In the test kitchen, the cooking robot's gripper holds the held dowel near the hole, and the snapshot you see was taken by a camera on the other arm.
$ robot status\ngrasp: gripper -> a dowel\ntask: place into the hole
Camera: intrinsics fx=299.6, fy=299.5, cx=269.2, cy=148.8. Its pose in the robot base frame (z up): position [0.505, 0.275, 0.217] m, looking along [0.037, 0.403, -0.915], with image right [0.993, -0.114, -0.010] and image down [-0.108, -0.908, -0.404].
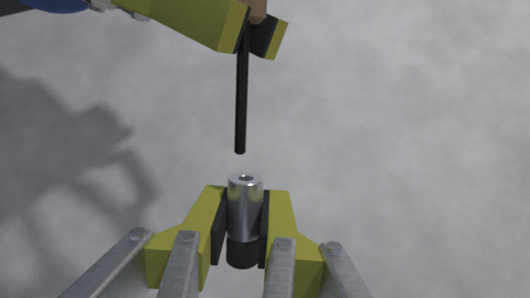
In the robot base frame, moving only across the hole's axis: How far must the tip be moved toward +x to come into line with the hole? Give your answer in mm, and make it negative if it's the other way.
2.5
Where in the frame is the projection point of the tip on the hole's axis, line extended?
[246, 154]
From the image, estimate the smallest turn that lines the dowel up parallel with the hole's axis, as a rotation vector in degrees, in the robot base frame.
[0, 0, 0]
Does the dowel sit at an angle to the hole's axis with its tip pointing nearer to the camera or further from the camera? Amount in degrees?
0 deg
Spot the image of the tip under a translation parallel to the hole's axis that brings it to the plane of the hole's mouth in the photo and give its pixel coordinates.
[239, 176]
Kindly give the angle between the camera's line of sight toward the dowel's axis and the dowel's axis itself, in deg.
75
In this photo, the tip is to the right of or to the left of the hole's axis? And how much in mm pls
2.5 mm left
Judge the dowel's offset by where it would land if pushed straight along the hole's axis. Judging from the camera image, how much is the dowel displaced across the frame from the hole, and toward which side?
2.5 mm toward the left
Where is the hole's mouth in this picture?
[245, 178]
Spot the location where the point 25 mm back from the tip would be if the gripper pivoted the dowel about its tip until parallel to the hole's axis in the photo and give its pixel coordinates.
[241, 87]
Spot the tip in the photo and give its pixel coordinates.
[239, 153]
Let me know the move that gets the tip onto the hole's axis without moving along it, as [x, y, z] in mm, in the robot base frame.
[2.5, -1.2, 0.9]
